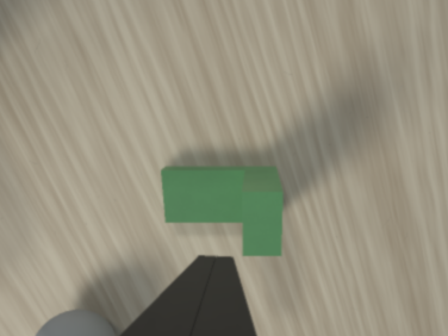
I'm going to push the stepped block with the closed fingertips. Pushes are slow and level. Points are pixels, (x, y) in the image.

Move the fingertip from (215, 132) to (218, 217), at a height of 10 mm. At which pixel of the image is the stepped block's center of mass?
(241, 201)

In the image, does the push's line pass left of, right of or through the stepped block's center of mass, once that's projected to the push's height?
Left of it

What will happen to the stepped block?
It slides, and turns counterclockwise by about 55° (seen from above).
